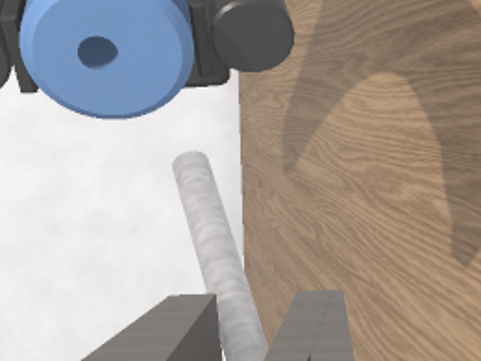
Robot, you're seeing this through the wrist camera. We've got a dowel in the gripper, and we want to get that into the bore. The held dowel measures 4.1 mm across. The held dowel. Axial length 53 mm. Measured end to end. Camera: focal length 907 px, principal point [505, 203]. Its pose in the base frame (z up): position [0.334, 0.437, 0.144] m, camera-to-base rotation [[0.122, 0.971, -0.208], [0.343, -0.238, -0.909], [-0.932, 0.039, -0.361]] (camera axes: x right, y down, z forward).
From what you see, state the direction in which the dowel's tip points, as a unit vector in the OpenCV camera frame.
[-0.41, -0.70, 0.59]
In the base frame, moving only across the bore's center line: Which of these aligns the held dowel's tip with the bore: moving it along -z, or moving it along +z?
+z
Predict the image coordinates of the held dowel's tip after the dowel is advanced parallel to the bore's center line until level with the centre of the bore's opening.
[180, 56]
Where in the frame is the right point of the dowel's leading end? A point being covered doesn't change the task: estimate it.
[204, 160]
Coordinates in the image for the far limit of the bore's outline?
[98, 70]
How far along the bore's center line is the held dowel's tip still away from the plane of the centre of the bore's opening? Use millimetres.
27.8 mm
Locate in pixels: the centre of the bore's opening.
[98, 53]
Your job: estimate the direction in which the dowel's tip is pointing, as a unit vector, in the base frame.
[-0.85, -0.51, 0.14]
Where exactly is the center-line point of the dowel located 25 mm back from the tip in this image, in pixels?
[240, 332]
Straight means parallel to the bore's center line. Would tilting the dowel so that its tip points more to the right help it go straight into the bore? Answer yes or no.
yes
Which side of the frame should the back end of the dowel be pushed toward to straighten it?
Left
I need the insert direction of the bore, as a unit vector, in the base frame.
[-0.74, -0.68, -0.01]
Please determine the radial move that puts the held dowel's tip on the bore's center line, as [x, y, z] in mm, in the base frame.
[-0.2, 0.1, 10.4]
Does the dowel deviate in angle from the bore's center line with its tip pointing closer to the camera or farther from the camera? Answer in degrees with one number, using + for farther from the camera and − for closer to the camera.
-11
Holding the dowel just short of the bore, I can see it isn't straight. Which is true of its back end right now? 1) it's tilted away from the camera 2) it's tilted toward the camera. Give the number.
1
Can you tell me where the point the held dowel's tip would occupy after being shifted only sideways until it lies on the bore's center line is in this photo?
[89, 161]
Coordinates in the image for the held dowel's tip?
[189, 161]
